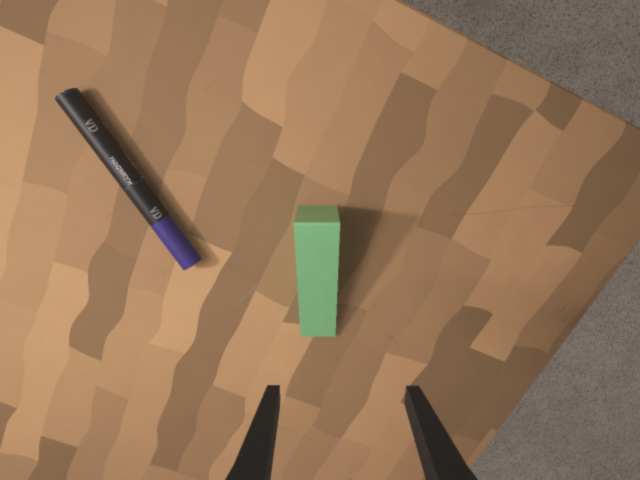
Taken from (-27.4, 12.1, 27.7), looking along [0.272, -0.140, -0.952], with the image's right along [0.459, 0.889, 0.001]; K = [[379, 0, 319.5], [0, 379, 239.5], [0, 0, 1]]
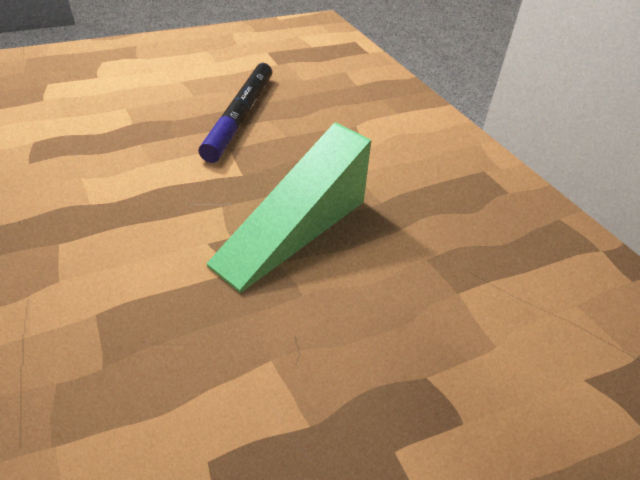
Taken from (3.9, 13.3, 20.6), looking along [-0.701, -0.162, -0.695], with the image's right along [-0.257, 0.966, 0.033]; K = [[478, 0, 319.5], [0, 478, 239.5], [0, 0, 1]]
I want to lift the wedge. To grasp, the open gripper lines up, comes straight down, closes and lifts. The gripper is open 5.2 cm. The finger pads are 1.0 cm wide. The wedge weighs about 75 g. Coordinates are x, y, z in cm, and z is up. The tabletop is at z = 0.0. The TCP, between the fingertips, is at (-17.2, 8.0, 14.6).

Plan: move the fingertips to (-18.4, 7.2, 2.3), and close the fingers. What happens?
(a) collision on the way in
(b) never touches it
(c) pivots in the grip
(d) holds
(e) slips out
d

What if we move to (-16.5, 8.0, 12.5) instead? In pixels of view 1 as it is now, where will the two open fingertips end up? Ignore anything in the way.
(292, 373) and (401, 374)

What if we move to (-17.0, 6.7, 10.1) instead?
(269, 346) and (365, 347)

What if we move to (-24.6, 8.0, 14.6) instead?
(180, 243) and (323, 243)

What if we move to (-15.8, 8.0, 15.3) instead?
(295, 430) and (422, 430)
